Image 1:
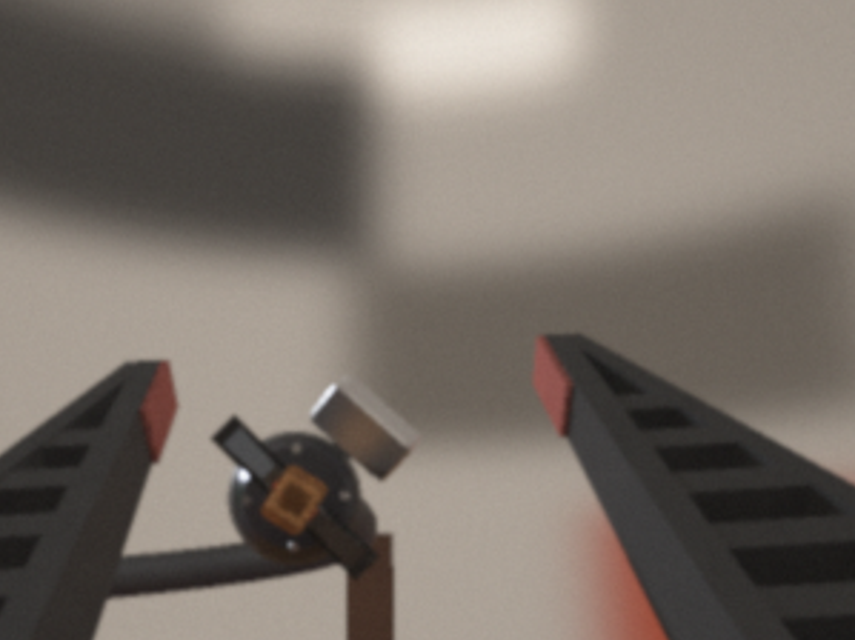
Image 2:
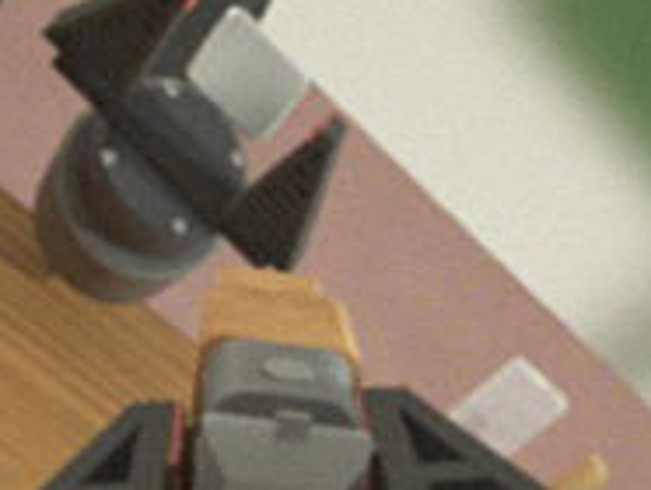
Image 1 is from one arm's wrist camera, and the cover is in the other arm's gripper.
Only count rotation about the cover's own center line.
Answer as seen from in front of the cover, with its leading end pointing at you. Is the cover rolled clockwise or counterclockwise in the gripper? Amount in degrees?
Counterclockwise, 12°
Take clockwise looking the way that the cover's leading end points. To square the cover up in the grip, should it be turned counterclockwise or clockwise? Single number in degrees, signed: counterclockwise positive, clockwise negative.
12
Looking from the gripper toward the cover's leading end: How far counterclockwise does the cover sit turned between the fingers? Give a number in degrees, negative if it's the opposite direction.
-12
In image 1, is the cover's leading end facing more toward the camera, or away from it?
Toward
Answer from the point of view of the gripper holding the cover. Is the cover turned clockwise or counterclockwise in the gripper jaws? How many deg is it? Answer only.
Clockwise, 12°
